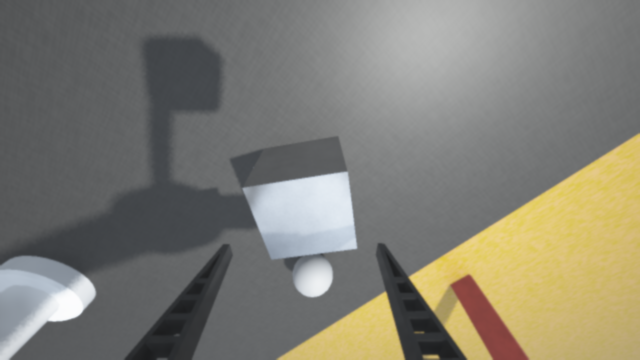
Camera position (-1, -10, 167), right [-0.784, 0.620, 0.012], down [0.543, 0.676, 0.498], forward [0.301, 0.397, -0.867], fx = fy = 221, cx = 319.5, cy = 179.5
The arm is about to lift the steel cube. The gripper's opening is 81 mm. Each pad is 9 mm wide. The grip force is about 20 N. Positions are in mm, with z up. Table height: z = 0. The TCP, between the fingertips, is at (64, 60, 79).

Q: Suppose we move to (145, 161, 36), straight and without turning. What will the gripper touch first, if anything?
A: Nothing

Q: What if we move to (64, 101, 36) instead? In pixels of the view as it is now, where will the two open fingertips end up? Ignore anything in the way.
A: (290, 236) and (390, 235)

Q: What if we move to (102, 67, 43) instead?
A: (222, 240) and (328, 240)

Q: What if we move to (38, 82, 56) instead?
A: (296, 222) and (420, 221)

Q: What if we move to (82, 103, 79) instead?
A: (264, 297) and (387, 296)

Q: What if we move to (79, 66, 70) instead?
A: (228, 253) and (358, 252)

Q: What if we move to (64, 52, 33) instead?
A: (244, 194) and (356, 194)

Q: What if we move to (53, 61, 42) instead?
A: (261, 201) and (378, 201)
